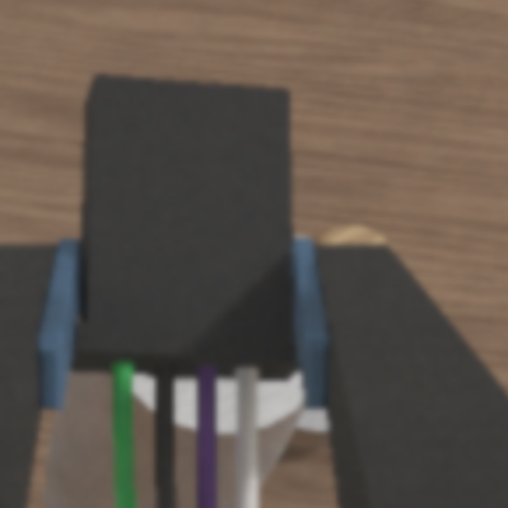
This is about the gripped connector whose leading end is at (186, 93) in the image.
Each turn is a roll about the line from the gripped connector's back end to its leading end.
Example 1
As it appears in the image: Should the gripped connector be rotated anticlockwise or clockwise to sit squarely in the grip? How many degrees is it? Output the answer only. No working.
11° anticlockwise
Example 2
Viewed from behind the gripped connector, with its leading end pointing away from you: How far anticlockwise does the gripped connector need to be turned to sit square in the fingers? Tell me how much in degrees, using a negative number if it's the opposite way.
11
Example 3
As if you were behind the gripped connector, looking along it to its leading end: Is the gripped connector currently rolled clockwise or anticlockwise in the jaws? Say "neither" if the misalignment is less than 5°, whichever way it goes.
clockwise
